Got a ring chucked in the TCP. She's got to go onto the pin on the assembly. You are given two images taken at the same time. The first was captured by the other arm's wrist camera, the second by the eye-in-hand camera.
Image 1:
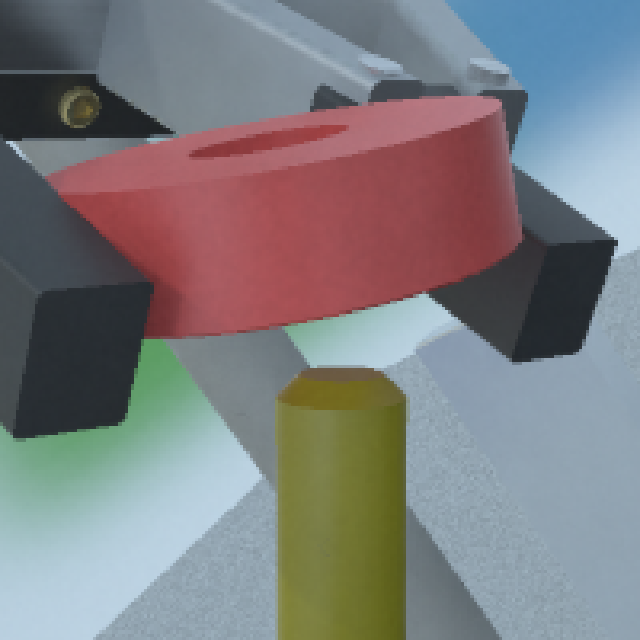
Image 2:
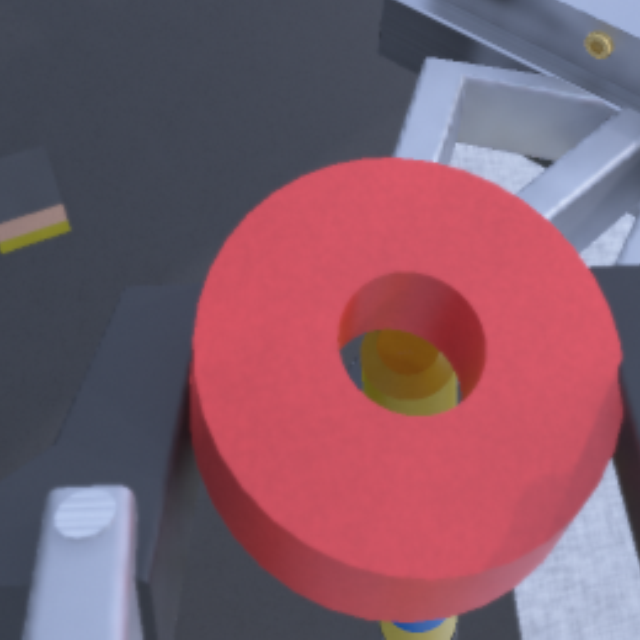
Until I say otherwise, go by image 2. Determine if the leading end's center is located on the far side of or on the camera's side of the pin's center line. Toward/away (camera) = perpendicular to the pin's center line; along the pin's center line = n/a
Camera's side
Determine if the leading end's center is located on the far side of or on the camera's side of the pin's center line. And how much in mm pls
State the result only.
Camera's side, 9 mm
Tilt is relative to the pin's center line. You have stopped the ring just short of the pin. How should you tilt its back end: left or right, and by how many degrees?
Left, 10°
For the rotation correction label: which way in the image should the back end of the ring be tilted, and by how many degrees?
Left, 10°
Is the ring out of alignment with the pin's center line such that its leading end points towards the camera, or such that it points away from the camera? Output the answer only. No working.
Away
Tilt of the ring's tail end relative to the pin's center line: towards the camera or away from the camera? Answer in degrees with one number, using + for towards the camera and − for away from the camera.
+3
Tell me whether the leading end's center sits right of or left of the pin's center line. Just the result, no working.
Left
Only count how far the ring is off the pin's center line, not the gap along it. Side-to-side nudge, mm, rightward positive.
2 mm
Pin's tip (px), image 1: [341, 373]
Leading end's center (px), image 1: [292, 272]
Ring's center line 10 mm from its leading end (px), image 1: [271, 155]
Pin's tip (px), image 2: [408, 344]
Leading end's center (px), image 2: [392, 395]
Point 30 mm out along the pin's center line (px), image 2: [402, 172]
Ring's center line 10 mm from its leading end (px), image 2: [410, 347]
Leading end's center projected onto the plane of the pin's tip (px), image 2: [394, 429]
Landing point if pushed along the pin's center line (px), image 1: [292, 355]
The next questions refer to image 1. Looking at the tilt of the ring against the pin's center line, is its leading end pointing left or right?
Right
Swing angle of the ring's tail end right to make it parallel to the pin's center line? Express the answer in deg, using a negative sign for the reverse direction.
+10
